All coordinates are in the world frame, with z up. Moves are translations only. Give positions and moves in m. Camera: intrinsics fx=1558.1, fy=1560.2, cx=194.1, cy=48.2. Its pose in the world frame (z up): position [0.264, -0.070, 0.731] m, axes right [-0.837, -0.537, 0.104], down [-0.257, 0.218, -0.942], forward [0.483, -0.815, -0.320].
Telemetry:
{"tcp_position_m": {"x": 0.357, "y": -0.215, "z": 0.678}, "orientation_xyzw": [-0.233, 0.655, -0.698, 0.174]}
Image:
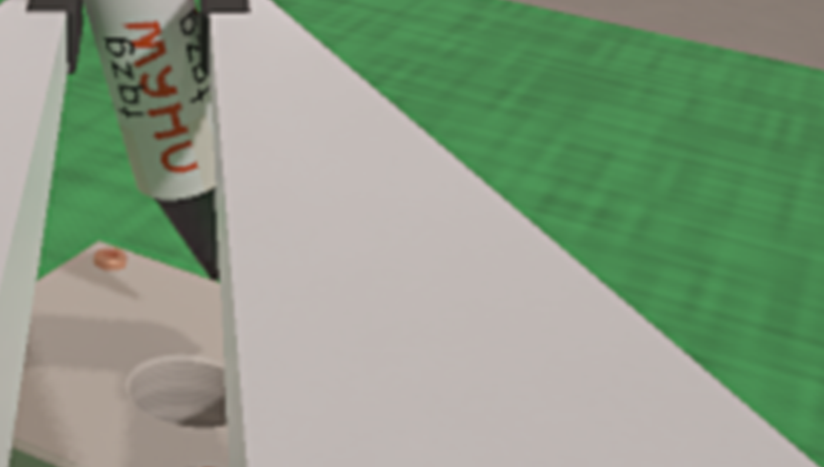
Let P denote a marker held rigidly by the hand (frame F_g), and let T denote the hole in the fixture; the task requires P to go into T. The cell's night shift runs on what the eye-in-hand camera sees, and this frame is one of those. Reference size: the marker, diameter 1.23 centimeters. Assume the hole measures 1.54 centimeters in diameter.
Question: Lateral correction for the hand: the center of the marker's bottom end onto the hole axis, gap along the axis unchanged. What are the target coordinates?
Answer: {"x": 0.354, "y": -0.207, "z": 0.678}
